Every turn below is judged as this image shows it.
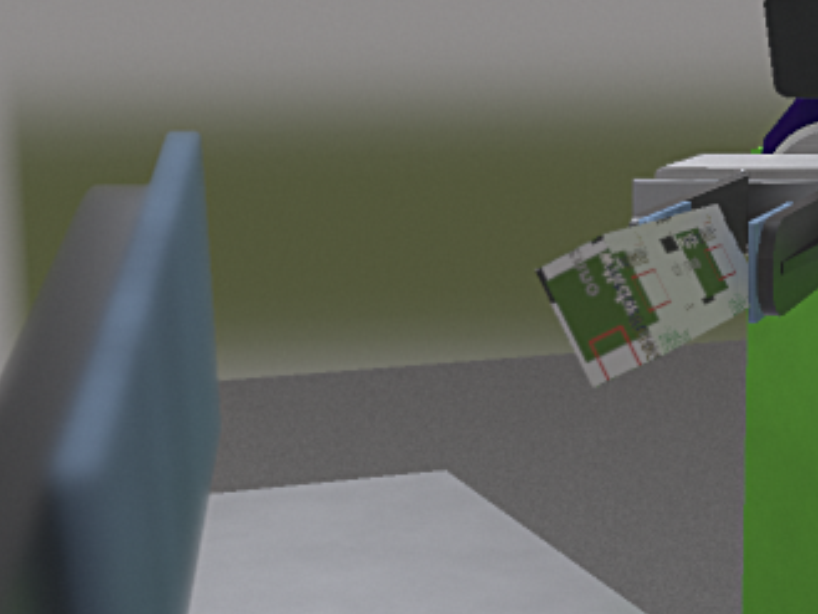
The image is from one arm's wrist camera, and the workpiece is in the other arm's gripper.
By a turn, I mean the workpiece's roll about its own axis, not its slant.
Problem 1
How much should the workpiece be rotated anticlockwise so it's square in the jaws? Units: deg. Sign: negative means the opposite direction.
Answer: -28

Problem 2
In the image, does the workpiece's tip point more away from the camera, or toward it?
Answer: Toward

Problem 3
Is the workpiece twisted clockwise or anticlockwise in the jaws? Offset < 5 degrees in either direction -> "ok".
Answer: Anticlockwise
